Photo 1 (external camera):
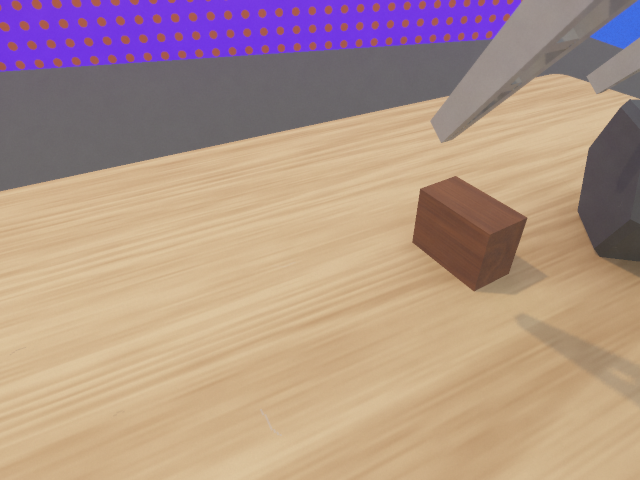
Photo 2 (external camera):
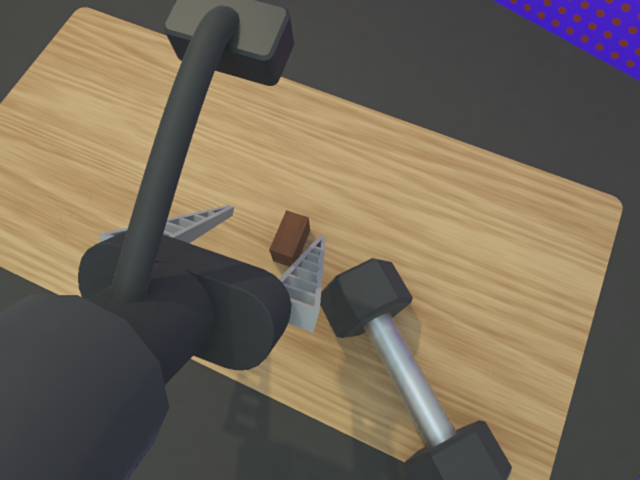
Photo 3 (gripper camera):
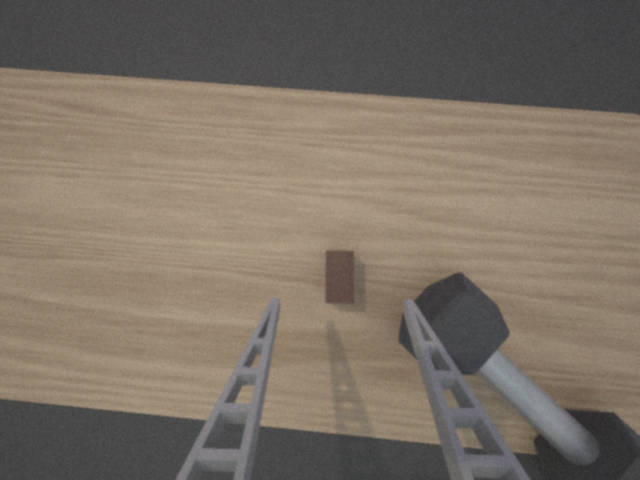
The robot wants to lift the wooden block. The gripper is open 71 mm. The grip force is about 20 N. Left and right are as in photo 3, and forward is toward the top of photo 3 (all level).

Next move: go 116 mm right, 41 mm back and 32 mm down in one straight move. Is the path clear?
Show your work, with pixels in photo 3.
Path of the gripper's tip: [341, 303] to [511, 359]
Height above the table: 76 mm to 44 mm
After 52 mm, a finger hits the dumbbell at [474, 333].
Answer: No
